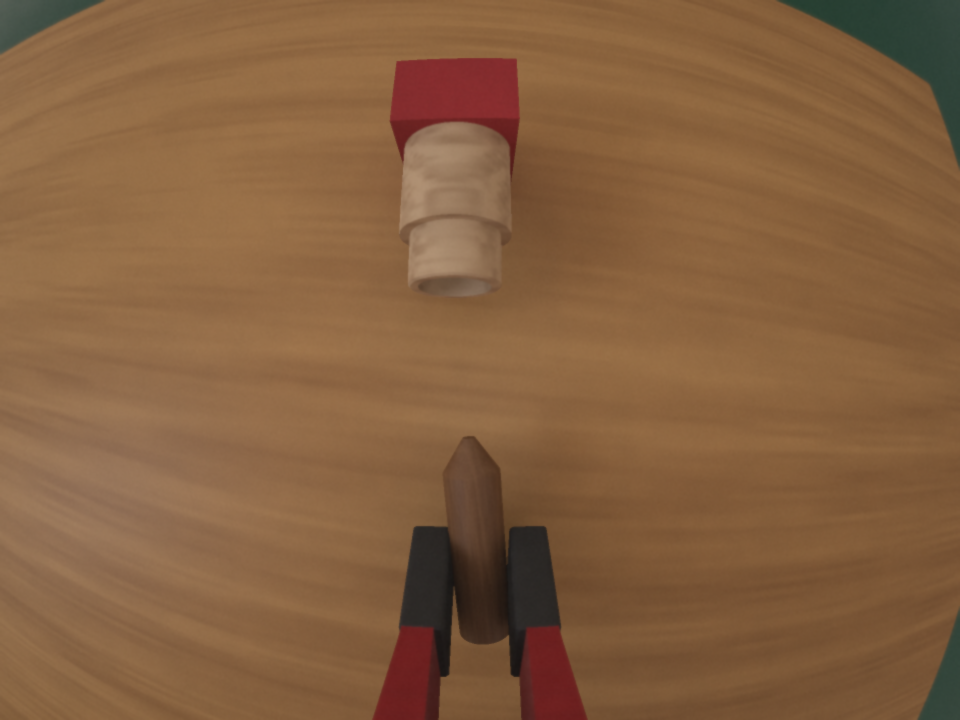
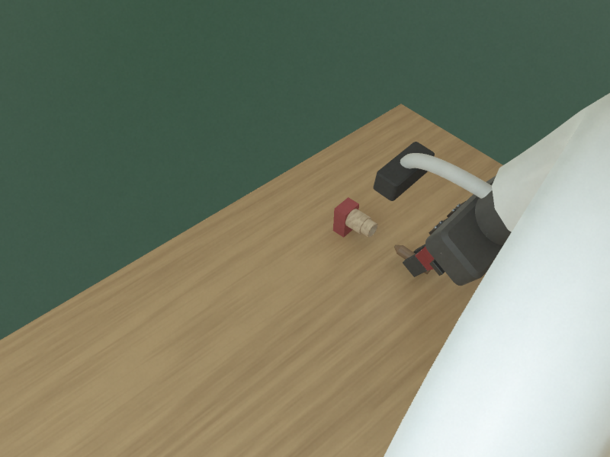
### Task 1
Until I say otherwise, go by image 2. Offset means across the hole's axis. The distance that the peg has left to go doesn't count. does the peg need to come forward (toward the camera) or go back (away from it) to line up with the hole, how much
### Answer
forward, 6.0 mm
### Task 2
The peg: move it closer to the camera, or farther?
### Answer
Closer
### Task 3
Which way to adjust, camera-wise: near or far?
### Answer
Near.
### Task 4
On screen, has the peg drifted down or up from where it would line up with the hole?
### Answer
Down
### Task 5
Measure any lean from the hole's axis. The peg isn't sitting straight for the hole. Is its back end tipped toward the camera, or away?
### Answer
Away
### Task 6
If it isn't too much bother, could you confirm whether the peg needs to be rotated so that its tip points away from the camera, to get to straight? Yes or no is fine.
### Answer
Yes
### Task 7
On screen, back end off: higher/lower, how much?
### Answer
Lower, 2.3°
